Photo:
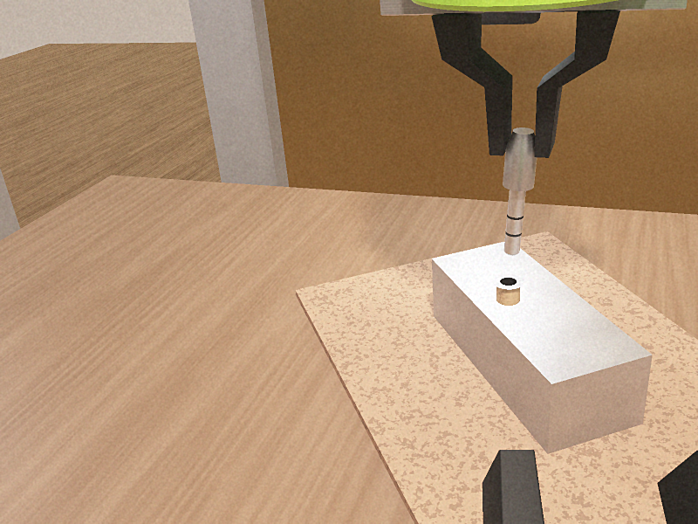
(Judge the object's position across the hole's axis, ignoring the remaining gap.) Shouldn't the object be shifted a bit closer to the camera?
Yes

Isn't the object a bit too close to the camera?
No

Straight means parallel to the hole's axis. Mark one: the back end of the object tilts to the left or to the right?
right

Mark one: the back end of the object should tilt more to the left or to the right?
left

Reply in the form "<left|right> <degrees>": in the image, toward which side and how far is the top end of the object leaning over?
right 4

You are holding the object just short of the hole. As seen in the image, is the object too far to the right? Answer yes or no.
Yes
